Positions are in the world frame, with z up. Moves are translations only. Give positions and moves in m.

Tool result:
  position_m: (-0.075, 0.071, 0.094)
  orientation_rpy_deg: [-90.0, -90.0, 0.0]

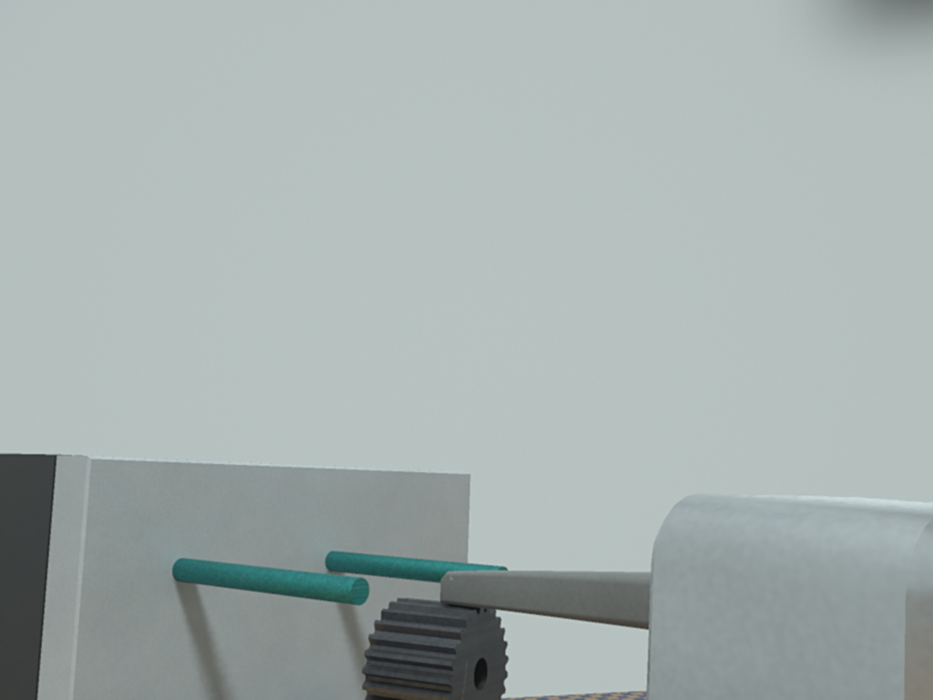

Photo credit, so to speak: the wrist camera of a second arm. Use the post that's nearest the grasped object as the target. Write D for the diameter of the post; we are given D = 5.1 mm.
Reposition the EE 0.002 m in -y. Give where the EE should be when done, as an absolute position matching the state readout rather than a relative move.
(-0.075, 0.069, 0.094)

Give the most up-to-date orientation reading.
[-90.0, -90.0, 0.0]
